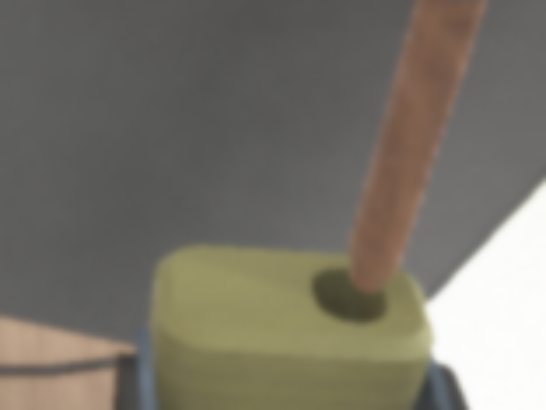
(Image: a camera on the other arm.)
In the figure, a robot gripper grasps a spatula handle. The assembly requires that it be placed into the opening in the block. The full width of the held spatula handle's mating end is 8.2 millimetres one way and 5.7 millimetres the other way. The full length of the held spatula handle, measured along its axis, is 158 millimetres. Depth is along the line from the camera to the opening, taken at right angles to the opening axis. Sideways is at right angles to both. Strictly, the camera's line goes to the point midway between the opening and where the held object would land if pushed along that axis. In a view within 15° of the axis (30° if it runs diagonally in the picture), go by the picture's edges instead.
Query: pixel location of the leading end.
(365, 280)
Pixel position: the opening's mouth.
(349, 294)
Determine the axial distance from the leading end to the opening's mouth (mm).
2.1 mm
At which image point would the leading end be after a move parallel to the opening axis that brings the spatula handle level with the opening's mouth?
(361, 293)
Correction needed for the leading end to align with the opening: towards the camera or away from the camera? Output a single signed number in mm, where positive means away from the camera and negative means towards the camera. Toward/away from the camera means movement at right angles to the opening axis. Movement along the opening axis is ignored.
-0.8
